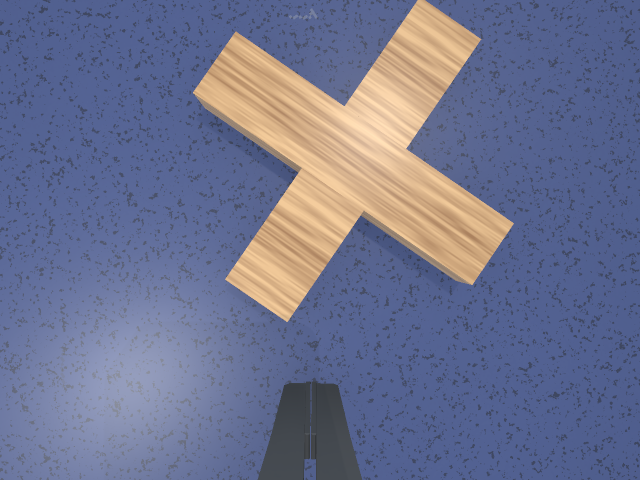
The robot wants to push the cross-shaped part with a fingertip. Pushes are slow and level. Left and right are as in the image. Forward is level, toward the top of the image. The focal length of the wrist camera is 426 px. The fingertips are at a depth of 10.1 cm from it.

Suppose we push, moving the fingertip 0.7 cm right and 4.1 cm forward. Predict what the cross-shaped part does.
It slides, and turns clockwise by about 10° (seen from above).

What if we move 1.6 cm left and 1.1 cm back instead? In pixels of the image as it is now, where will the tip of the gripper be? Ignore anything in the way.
[243, 438]
